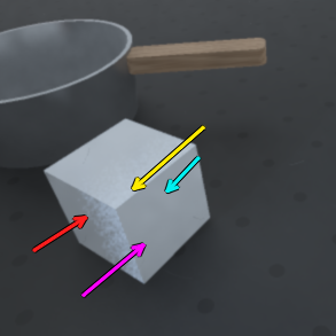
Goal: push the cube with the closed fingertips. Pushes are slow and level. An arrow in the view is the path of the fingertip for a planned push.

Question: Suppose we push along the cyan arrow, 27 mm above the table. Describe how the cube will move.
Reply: It slides, and turns clockwise by about 25° (seen from above).
